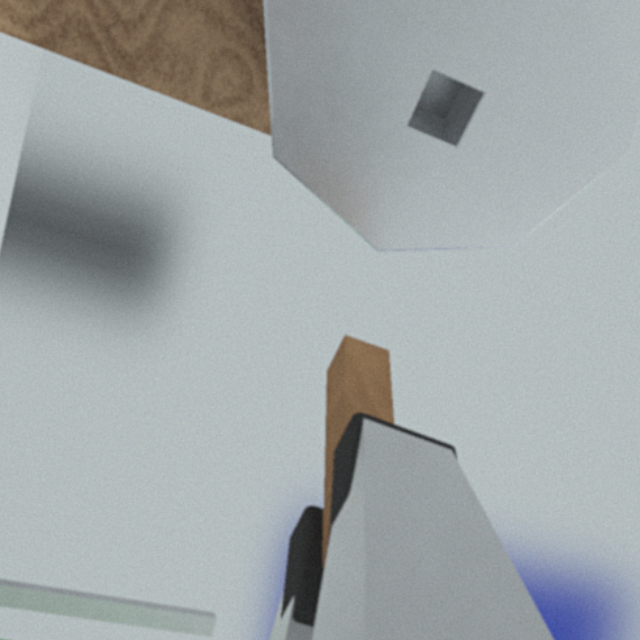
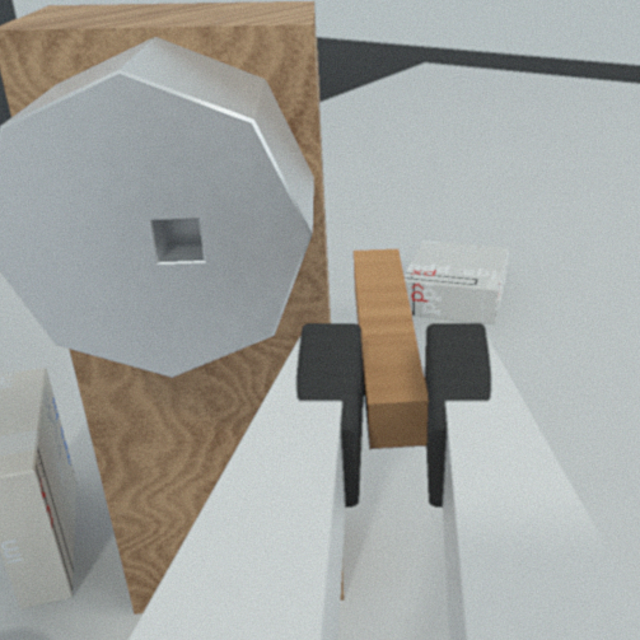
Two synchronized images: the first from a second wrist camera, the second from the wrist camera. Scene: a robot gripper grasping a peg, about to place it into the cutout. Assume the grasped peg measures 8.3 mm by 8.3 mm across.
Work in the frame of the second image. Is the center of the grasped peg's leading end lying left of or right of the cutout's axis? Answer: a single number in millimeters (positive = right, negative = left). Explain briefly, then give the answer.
Tip at (376, 269), cutout at (178, 241)
Gap along the axis ≈ 16.9 mm
Pushed straight in, it lands at (371, 234)
Its miss has a component of 190.8 px right
Scale that way ≈ 5.02 px/mm
Offset = 190.8 / 5.02 = 38.0 mm
=> 38.0
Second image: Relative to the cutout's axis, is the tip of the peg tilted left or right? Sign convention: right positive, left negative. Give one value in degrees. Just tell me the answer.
-1
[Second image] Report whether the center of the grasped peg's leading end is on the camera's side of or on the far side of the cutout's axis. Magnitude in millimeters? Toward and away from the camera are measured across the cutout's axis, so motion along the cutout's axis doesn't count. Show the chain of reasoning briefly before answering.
The second image: tip at (376, 269), cutout at (178, 241)
The first image: tip at (357, 360), cutout at (445, 110)
Let g be the gap along the axis, d the offset away from the second image's camera, and s the offset to the right in the second image
s ≈ 38.0 mm
In the second image it looks -9.1 mm out along the axis: 0.41 g + 0.87 d - 0.25 s = -9.1
In the first image it looks 29.6 mm out along the axis: 0.42 g - 0.8 d + 0.44 s = 29.6
Solving: g = 16.6 mm, d = -7.4 mm
=> Camera's side, 7.4 mm
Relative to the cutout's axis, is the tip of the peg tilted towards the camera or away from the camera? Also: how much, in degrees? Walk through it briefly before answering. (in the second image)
If it were straight, the peg would be seen about 25° from end-on
It's seen about 30° from end-on
Its rear end leans 30 - 25 = 5° away from the camera, so its tip points towards the camera
=> Towards, 5°
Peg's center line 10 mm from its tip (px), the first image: (358, 396)
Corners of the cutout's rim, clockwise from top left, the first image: (433, 70), (484, 93), (456, 147), (407, 126)
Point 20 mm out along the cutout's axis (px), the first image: (469, 168)
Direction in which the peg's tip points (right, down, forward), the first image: [-0.02, -0.71, 0.71]
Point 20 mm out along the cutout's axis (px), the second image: (160, 284)
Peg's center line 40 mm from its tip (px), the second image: (395, 405)
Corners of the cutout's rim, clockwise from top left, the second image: (151, 220), (198, 218), (204, 261), (158, 263)
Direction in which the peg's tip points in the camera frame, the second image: [-0.09, -0.57, 0.82]
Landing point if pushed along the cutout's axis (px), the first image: (349, 304)
